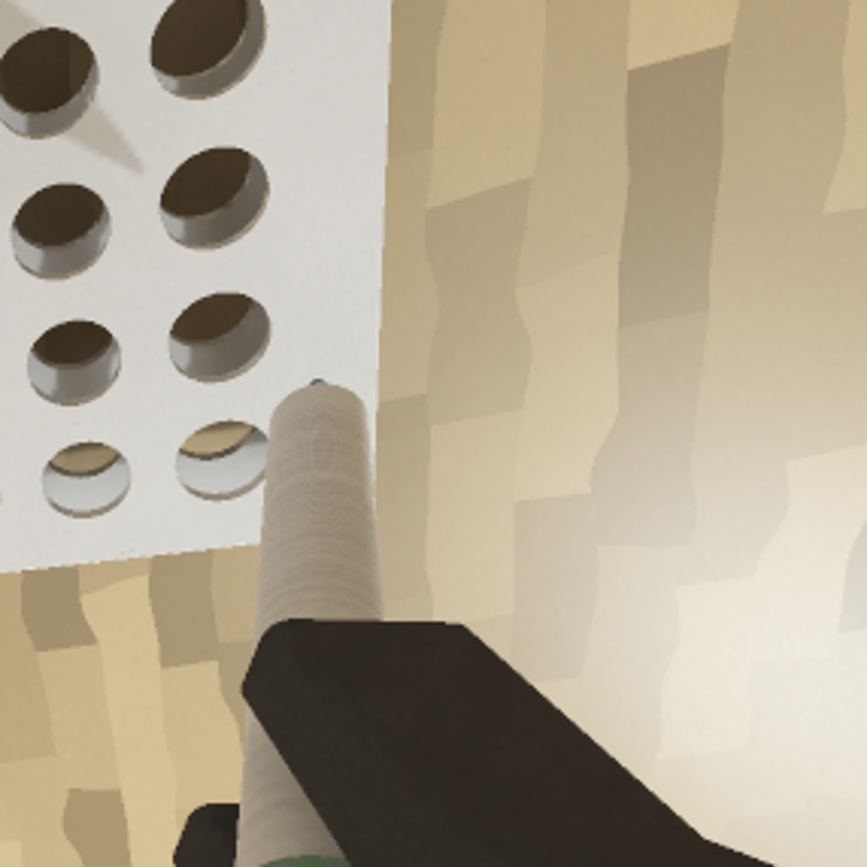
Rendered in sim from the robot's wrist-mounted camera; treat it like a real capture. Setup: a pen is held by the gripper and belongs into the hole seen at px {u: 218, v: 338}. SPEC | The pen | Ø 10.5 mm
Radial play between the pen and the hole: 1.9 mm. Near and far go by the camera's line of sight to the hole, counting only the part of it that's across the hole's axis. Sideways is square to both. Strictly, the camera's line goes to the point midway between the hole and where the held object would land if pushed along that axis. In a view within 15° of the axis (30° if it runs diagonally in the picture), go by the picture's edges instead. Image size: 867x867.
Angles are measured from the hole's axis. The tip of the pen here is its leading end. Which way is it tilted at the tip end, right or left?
right

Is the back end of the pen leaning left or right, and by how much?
Left, 8°

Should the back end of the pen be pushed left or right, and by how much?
Right, 8°

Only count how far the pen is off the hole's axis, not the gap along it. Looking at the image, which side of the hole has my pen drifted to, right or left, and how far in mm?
Right, 9 mm

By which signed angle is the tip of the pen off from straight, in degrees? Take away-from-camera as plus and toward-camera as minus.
+6°
